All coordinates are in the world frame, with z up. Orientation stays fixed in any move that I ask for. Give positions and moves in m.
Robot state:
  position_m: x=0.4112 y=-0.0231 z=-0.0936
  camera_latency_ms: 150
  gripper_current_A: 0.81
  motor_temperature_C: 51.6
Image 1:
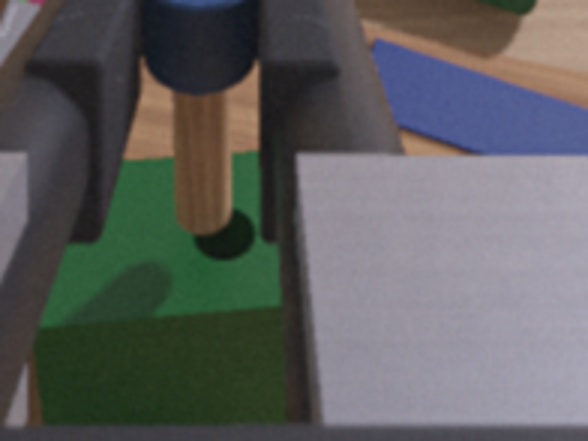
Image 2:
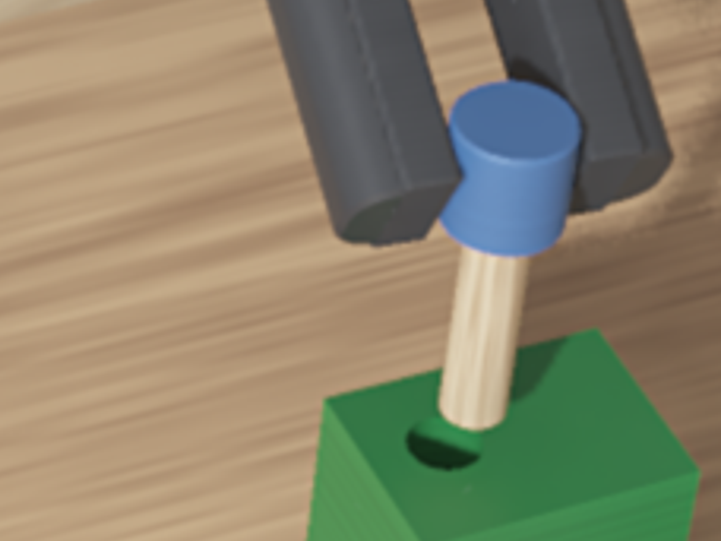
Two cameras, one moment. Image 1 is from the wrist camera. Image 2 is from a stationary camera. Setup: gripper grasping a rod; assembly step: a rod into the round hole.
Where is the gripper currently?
x=0.4112 y=-0.0231 z=-0.0936
